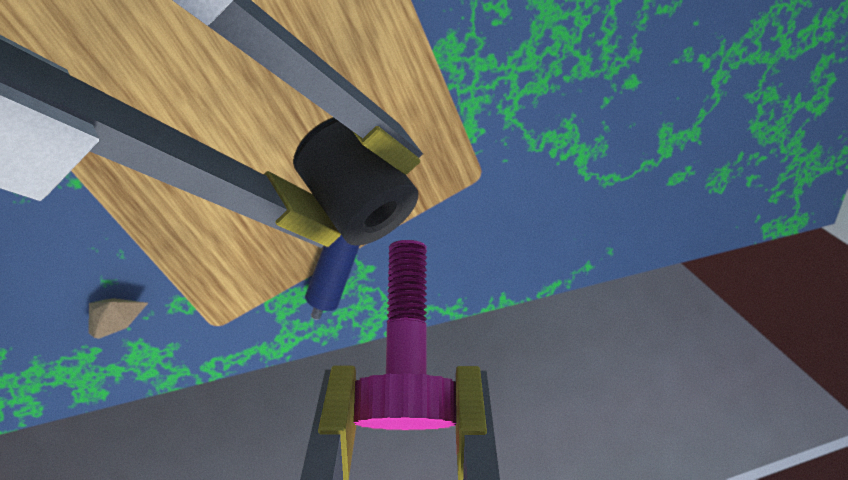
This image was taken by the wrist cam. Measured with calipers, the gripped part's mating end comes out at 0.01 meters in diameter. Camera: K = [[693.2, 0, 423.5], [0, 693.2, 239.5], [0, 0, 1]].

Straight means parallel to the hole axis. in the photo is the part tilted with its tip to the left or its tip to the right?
right

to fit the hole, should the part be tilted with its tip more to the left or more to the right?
left

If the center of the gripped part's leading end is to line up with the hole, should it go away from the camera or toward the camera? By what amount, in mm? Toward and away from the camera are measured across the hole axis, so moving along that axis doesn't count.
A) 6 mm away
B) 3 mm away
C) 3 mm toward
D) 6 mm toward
B

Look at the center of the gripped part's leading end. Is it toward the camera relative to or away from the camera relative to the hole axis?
toward

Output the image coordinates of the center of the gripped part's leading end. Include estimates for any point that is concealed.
[407, 246]

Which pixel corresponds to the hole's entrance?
[382, 216]

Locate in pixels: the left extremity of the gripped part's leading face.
[389, 247]

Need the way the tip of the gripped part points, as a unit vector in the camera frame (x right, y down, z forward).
[0.01, -0.93, 0.37]

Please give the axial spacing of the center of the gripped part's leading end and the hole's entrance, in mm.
12 mm

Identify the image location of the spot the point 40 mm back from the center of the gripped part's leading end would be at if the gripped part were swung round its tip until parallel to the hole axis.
[502, 373]

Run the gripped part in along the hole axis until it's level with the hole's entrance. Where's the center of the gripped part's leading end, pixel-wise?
[382, 211]
